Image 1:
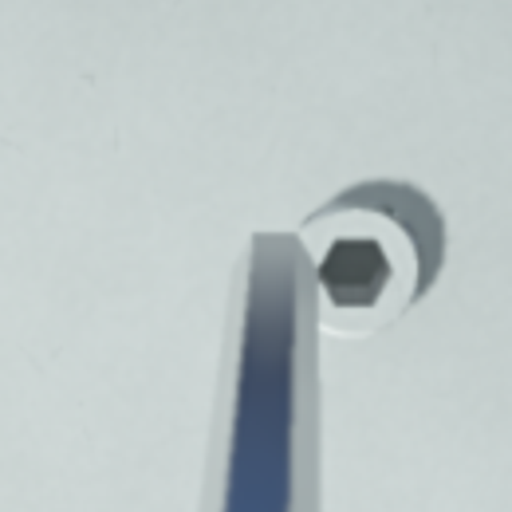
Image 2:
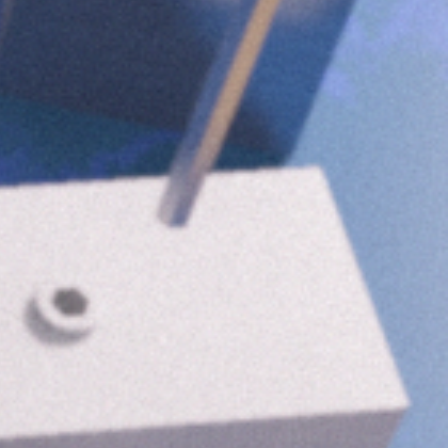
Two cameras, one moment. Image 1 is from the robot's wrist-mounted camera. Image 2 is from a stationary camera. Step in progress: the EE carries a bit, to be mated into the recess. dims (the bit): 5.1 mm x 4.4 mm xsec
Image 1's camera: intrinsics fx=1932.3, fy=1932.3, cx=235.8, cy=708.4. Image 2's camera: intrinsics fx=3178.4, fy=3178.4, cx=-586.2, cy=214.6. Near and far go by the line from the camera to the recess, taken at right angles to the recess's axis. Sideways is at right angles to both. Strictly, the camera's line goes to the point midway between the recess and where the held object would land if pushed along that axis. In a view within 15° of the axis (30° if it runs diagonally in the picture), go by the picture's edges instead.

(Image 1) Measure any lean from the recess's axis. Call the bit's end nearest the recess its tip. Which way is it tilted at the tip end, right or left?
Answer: right
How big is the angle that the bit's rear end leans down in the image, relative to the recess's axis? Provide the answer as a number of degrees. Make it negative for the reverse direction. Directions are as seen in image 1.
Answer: 1
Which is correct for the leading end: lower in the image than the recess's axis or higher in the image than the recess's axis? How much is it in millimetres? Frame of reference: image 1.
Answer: 6.6 mm higher
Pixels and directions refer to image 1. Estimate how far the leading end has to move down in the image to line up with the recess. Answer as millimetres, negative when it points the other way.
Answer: 6.6
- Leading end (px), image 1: (275, 267)
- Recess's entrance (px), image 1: (355, 272)
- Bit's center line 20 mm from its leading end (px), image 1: (268, 370)
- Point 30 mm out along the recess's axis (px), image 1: (383, 392)
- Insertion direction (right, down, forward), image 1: [0.00, -0.44, 0.90]
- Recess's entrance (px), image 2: (70, 302)
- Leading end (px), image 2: (171, 217)
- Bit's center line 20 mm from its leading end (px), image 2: (212, 115)
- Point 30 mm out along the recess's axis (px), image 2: (117, 164)
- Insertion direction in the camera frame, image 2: [-0.04, 0.62, 0.79]
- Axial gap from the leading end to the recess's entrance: 26.6 mm
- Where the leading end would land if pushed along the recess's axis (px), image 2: (126, 337)
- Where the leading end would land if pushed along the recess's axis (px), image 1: (268, 180)
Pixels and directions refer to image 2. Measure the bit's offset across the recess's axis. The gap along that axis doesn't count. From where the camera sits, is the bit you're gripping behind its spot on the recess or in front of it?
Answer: In front
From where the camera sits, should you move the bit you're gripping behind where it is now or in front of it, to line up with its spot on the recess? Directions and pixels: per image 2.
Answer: Behind
